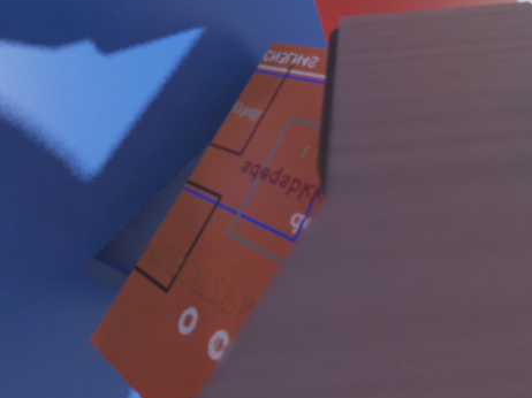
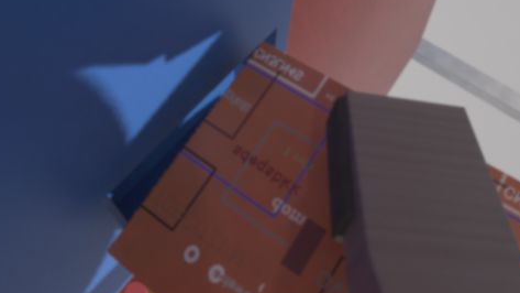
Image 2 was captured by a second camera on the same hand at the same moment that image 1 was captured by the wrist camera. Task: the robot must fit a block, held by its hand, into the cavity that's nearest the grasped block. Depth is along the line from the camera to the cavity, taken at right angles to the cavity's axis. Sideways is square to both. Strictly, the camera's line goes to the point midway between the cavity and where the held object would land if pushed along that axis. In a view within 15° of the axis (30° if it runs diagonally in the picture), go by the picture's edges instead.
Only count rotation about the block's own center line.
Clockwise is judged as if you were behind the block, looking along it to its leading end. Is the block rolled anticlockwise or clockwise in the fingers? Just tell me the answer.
Anticlockwise
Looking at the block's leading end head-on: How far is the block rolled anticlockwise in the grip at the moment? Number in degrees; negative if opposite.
-27
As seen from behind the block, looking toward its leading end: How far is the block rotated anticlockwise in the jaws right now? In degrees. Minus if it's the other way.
+27
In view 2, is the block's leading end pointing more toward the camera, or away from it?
Away
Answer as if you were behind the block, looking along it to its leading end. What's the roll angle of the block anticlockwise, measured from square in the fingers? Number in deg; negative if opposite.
+27
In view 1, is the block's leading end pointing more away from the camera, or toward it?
Away
